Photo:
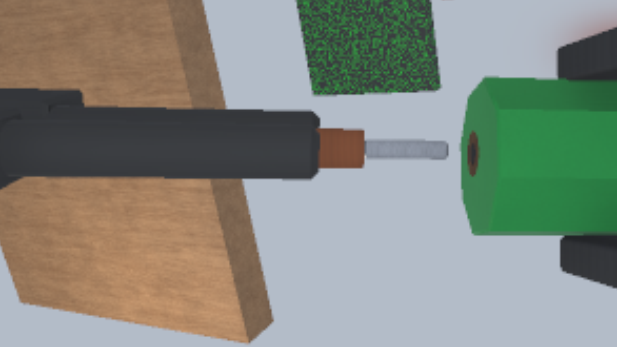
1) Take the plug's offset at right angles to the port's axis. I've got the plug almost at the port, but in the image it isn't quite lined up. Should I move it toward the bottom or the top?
bottom
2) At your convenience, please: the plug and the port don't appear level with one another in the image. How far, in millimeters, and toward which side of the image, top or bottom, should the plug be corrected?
Toward the bottom, 1 mm
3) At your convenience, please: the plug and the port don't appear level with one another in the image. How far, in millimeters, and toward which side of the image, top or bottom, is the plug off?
Toward the top, 1 mm
